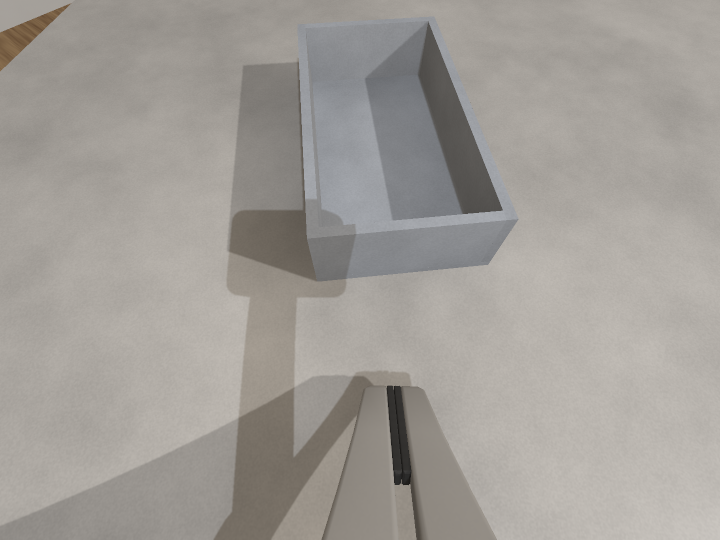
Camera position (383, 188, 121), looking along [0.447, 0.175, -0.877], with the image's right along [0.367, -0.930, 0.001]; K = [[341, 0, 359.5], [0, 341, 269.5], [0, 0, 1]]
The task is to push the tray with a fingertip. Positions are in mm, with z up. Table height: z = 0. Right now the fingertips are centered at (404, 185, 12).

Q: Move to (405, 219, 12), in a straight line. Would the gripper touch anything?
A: No
